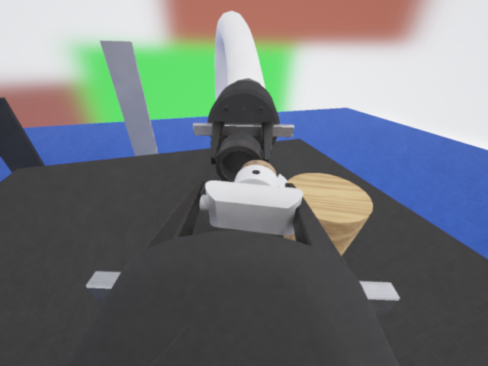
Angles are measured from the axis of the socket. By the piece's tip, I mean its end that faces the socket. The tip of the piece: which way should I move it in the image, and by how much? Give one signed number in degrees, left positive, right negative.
6.8°
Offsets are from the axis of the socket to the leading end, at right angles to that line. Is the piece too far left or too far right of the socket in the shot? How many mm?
Right, 13.9 mm
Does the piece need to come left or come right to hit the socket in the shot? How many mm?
Left, 13.9 mm
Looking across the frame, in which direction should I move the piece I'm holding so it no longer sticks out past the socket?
To the left.
